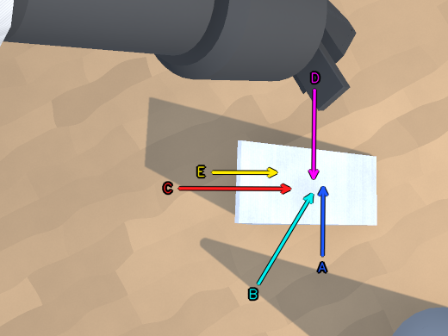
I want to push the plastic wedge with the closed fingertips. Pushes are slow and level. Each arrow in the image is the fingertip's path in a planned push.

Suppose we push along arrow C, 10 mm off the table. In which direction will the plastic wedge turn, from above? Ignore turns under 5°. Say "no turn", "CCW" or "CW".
no turn
